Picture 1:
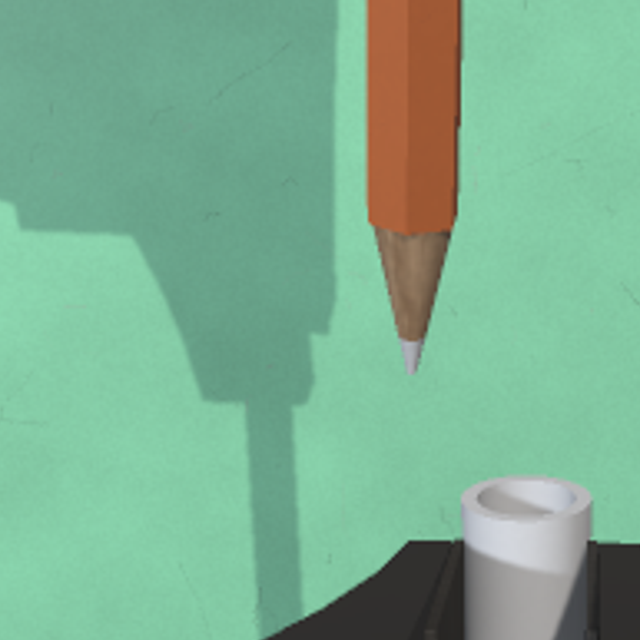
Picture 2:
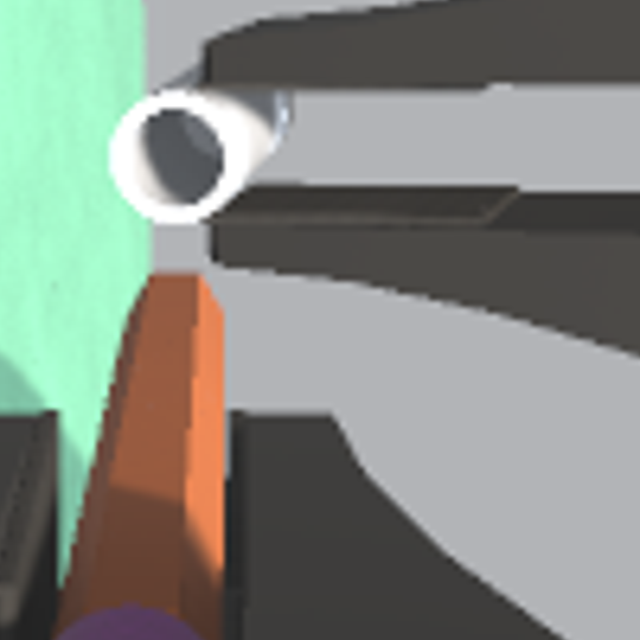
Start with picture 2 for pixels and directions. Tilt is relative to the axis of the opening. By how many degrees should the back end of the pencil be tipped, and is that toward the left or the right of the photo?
9°, toward the left.

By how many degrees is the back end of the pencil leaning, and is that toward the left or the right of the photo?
9°, toward the right.

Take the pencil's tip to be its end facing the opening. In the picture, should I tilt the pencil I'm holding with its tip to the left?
No

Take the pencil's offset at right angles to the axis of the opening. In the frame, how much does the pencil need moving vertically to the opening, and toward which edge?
9.0 mm, toward the top edge

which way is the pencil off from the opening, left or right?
right

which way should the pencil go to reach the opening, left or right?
left

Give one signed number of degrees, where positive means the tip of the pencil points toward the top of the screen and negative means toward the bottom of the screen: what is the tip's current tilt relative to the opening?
-3

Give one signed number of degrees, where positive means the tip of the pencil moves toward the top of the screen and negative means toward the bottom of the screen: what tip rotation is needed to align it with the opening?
3
